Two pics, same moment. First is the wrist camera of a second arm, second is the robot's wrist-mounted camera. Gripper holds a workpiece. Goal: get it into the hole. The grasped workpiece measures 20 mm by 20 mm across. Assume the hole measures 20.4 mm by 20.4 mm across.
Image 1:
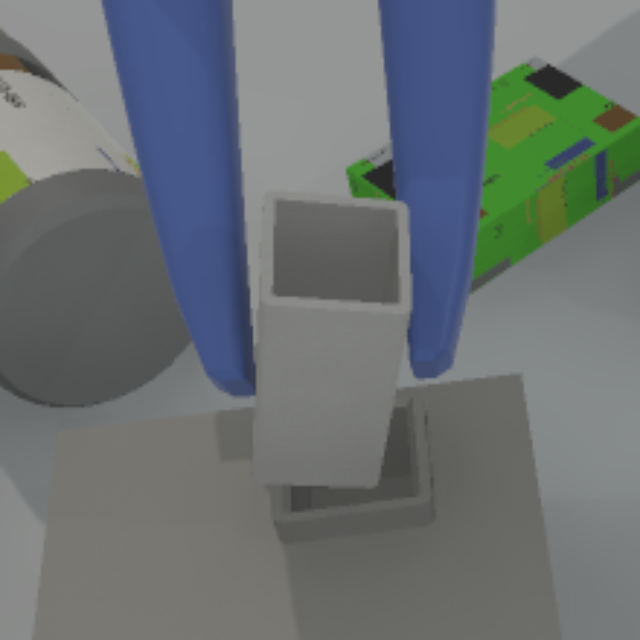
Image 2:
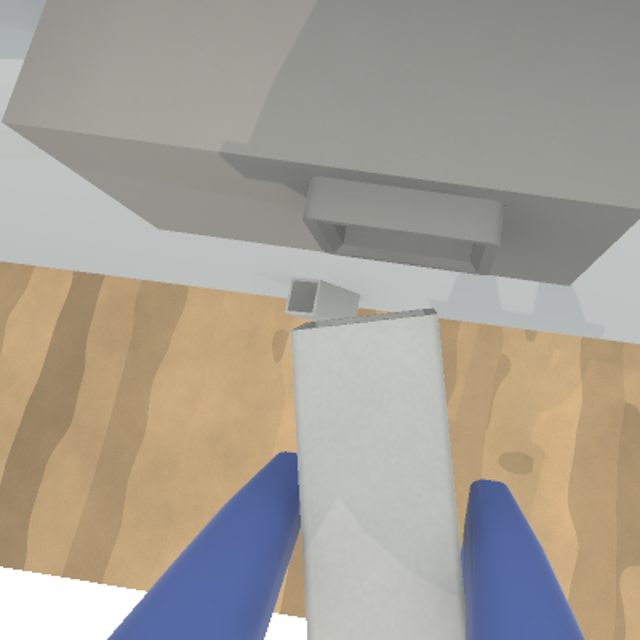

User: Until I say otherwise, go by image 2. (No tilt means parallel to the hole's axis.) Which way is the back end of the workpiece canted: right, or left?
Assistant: It's canted right.

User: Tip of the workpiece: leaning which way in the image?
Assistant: Left

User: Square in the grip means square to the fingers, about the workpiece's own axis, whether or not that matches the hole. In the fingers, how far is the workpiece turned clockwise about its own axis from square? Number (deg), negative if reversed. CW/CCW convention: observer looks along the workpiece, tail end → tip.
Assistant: 1

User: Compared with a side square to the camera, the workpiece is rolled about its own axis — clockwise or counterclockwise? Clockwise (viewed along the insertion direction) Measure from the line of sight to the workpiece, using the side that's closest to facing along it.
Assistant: Counterclockwise

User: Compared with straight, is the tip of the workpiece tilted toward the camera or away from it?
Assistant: The tip is tilted 8° toward the camera.

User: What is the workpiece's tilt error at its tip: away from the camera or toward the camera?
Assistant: The tip is off by 8° toward the camera.

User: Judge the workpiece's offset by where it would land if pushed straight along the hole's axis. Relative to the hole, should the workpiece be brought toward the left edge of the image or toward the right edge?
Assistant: It should be brought toward the right edge.

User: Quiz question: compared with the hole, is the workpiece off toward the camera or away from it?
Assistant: Away from it

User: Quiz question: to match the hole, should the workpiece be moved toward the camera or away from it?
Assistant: Toward it

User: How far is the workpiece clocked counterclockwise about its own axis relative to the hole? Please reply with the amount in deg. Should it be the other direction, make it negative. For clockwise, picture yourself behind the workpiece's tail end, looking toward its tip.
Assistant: -2
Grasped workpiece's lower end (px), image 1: (316, 433)
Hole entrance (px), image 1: (349, 452)
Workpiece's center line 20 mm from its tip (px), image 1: (324, 361)
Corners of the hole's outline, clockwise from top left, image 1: (288, 416), (405, 401), (412, 491), (289, 506)
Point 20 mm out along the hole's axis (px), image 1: (328, 371)
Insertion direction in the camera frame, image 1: [0.04, 0.61, 0.79]
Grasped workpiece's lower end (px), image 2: (367, 318)
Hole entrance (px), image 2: (403, 249)
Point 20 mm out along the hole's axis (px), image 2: (380, 395)
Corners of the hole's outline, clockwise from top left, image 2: (326, 225), (475, 245), (469, 270), (341, 252)
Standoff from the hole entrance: 9.9 mm
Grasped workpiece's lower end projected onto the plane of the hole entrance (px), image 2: (379, 250)
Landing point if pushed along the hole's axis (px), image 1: (327, 472)

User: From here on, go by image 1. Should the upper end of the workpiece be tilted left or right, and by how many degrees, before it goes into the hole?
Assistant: Left, 12 degrees

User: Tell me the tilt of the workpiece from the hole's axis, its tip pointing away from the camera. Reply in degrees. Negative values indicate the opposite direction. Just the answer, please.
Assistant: 11

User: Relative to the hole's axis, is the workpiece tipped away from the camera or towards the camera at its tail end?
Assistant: Towards
